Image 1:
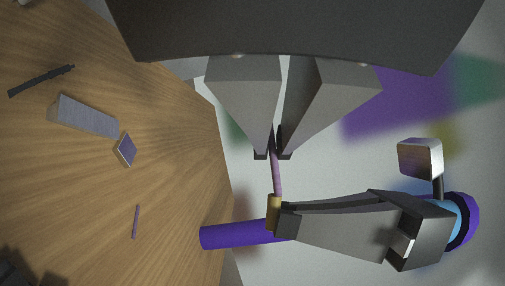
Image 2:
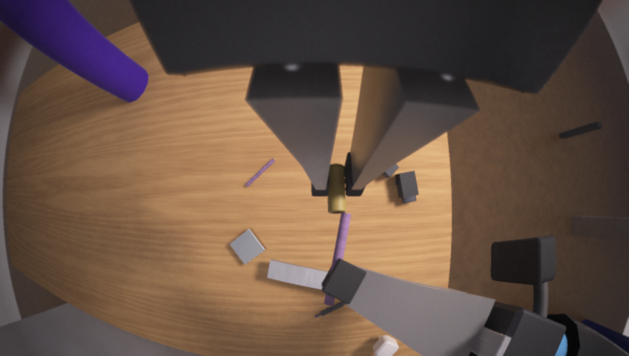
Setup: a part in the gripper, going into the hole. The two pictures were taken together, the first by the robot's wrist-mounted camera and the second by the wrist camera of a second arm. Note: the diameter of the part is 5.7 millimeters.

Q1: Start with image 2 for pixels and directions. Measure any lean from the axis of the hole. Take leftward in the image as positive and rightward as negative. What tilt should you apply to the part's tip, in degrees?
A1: 11°
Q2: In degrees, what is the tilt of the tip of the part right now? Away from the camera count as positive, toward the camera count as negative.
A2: -9°
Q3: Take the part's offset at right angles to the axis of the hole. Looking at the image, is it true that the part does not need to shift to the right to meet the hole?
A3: Yes
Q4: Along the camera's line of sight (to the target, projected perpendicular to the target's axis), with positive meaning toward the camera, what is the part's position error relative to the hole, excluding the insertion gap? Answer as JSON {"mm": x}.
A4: {"mm": 1}
